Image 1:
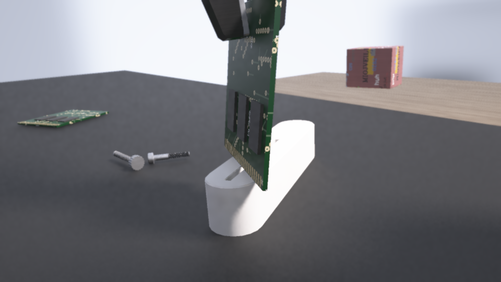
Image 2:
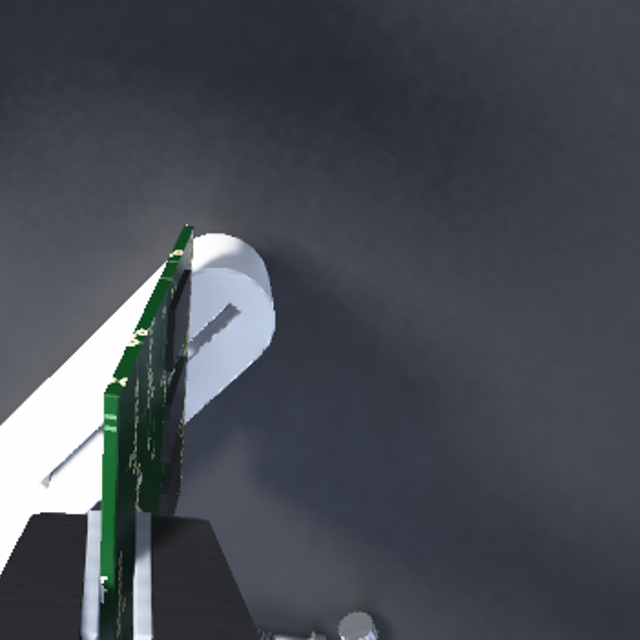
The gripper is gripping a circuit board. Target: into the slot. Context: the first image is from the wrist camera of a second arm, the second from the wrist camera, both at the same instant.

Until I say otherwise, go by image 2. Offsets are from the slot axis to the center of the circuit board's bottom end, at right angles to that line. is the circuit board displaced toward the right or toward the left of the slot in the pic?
toward the right
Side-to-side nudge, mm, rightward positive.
-7 mm
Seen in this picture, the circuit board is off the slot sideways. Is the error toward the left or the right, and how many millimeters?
Toward the right, 7 mm
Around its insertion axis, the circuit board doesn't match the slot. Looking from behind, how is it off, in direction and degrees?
Counter-clockwise by 40°
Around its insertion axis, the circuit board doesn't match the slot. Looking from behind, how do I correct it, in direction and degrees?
Clockwise by 40°
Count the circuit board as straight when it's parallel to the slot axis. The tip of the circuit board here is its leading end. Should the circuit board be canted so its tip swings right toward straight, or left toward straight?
Left
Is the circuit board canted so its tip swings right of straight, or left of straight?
Right
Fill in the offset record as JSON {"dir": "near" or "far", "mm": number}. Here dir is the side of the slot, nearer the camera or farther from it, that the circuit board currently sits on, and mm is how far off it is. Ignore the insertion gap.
{"dir": "near", "mm": 9}
